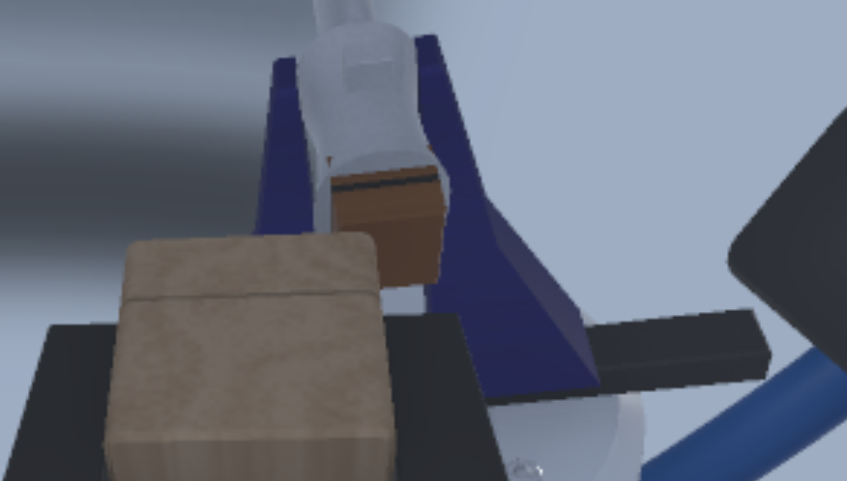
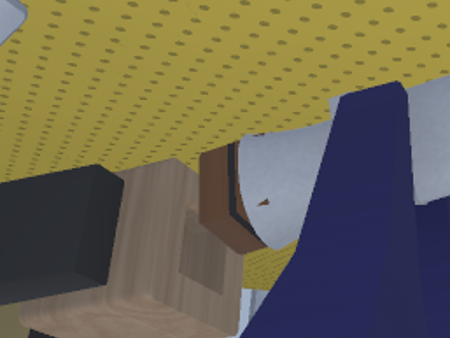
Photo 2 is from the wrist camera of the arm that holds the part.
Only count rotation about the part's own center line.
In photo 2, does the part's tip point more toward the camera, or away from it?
Away
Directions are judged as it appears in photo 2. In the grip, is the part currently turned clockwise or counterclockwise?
Counterclockwise
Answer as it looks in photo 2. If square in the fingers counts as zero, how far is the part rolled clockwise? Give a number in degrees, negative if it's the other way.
-5
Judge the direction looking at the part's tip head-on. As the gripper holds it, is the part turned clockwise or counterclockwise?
Clockwise
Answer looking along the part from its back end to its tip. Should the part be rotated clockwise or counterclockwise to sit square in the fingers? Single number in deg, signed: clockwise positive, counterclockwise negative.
+5
